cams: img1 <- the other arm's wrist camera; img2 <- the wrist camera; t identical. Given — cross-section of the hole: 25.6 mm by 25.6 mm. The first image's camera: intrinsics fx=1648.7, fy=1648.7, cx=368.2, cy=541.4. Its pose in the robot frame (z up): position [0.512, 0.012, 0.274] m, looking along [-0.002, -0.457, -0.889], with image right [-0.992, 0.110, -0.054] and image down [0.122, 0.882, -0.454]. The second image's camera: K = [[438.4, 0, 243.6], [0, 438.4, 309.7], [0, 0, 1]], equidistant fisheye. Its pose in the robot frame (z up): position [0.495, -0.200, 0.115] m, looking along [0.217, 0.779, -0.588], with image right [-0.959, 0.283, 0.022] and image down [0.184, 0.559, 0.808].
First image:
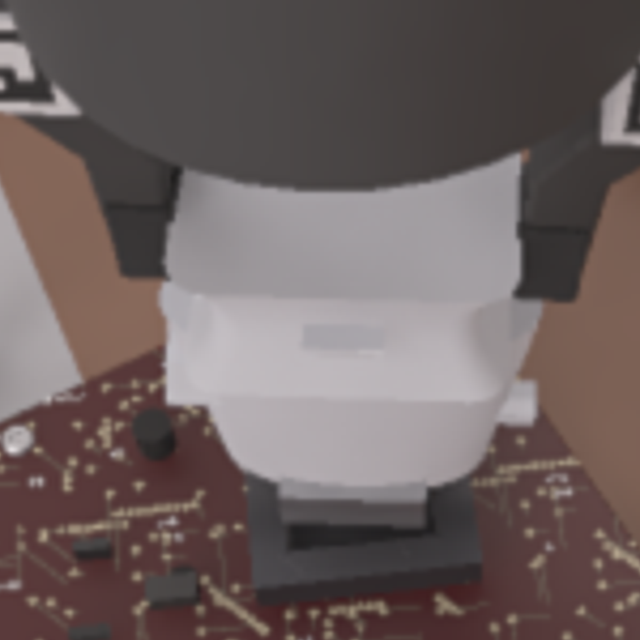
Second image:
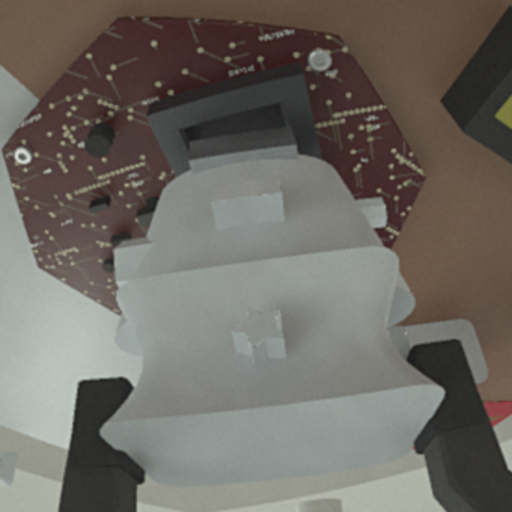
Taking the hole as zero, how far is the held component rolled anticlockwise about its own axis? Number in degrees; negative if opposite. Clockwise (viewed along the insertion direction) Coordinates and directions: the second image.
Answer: -8

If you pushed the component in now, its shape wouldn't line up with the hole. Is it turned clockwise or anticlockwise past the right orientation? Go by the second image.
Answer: It's turned clockwise past it.

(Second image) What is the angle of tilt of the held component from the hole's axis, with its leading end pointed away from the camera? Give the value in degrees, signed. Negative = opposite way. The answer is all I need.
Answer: 1

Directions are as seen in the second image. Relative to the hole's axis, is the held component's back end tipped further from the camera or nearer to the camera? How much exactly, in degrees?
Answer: nearer, 1 degree

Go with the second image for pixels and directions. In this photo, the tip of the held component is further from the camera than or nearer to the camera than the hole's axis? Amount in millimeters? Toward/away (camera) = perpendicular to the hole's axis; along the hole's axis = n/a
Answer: further, 1 mm

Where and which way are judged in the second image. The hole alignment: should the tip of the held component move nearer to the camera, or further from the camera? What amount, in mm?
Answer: nearer, 1 mm

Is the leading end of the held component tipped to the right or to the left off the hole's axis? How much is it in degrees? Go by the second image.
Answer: left, 2 degrees

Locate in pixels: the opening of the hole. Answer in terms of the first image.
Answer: (356, 475)

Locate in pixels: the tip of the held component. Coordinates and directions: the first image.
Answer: (356, 466)

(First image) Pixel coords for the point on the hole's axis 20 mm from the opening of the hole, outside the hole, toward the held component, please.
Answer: (349, 417)

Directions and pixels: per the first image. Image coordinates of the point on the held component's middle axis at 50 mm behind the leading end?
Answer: (350, 297)

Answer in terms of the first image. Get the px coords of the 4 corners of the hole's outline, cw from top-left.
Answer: (280, 423), (419, 407), (435, 529), (291, 546)

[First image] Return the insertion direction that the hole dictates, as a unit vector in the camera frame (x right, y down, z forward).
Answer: [0.05, 0.45, 0.89]

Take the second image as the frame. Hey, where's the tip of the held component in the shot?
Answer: (246, 171)

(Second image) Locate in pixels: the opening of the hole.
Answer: (244, 157)

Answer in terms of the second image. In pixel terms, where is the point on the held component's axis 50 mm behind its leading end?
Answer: (264, 329)

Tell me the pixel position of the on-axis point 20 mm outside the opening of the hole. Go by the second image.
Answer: (246, 204)

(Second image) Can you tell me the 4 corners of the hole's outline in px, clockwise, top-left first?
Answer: (182, 131), (280, 105), (300, 182), (214, 202)

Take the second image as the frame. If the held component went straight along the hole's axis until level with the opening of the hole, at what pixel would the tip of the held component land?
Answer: (246, 160)

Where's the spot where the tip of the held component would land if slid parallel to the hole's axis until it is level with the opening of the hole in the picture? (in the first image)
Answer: (358, 480)

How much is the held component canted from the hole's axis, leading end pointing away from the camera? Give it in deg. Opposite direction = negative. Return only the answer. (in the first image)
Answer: 0

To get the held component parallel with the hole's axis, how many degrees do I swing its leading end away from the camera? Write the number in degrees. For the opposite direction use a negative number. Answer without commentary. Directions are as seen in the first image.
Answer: 0
